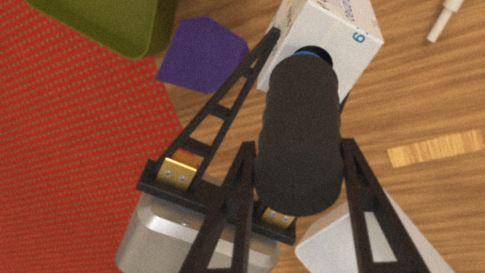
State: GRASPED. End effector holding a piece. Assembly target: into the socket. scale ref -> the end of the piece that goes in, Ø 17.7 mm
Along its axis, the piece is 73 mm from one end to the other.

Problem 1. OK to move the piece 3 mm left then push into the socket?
Not yet. That move goes the wrong way. Move the piece 3 mm right. Then push it straight in.
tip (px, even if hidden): (304, 68)
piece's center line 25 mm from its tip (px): (302, 99)
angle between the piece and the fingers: 3°
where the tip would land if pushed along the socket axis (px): (304, 66)
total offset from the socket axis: 3 mm
